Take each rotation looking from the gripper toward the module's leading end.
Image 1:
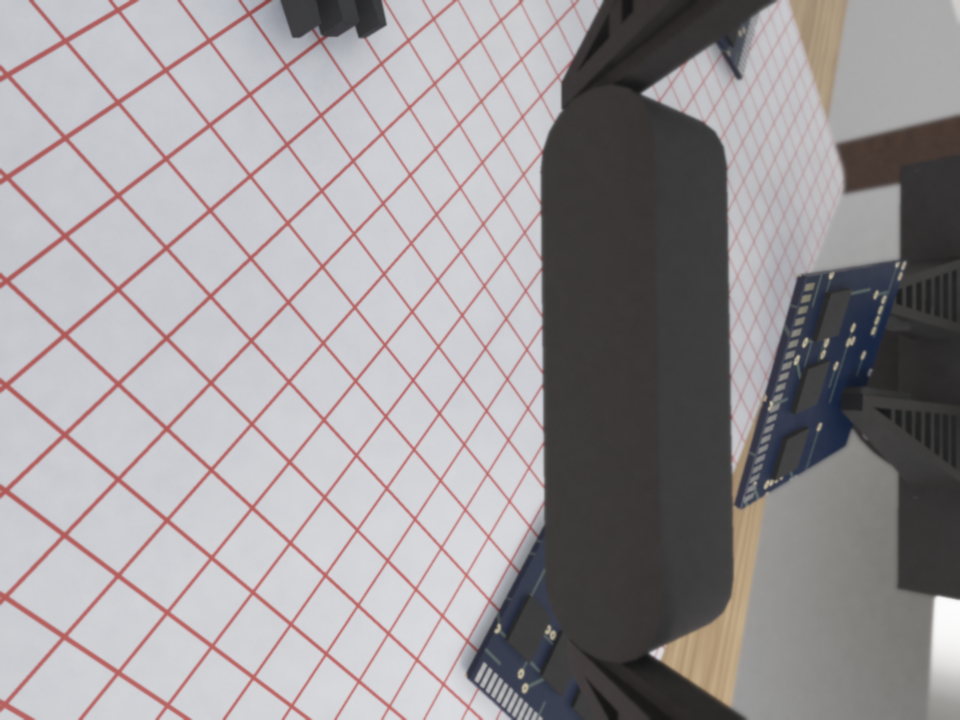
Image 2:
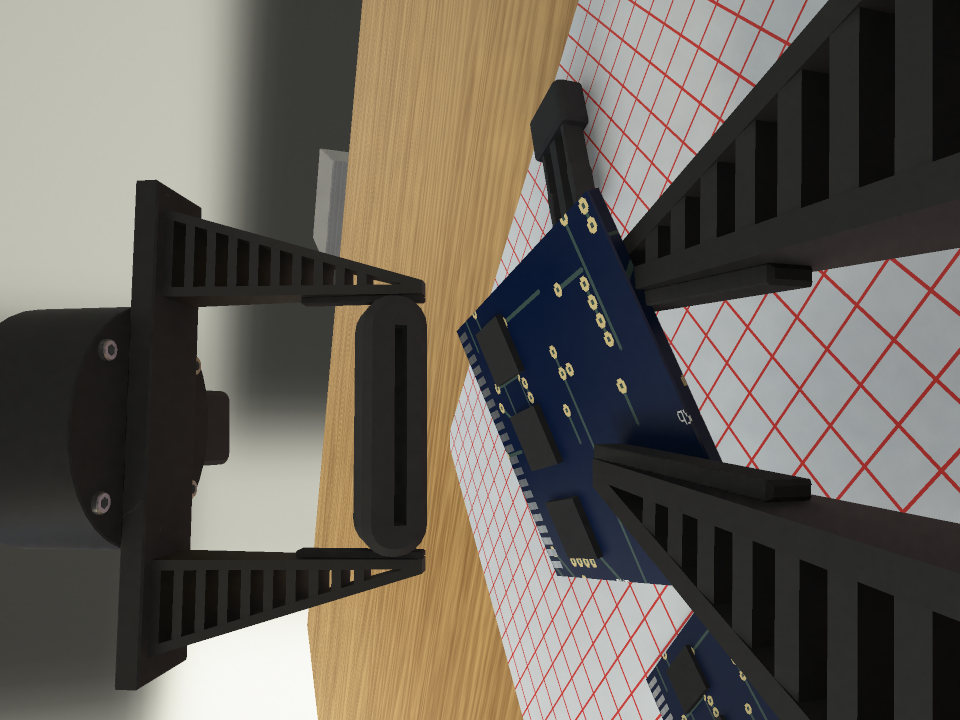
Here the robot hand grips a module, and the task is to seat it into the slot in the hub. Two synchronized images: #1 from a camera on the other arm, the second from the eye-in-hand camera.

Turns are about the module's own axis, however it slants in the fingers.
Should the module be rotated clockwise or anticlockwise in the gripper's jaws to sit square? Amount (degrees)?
20 deg clockwise
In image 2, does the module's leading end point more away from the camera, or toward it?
Away
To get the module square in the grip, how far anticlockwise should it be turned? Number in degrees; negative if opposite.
-20
